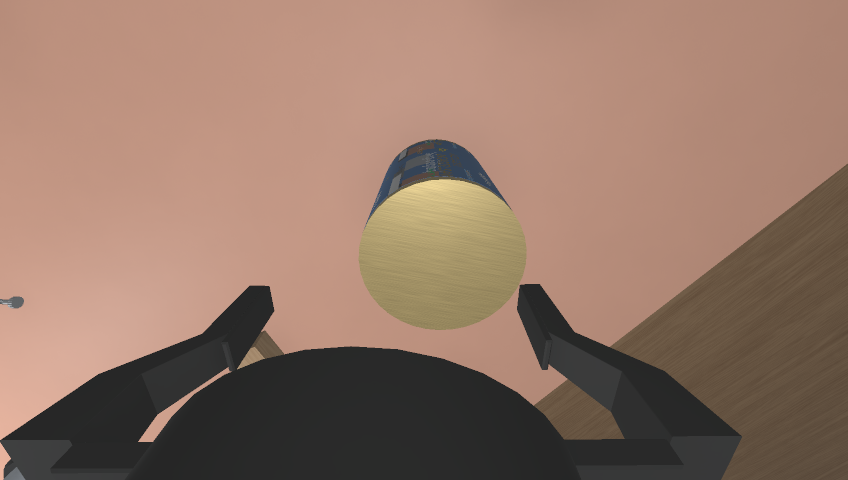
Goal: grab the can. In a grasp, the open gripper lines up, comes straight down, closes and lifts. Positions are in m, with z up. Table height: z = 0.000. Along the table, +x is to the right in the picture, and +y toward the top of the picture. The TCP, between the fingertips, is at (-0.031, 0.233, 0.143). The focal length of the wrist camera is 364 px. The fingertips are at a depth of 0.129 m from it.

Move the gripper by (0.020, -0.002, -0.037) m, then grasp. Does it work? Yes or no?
Yes

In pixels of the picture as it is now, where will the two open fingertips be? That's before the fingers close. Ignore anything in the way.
(349, 257) and (542, 256)

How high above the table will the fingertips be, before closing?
0.106 m
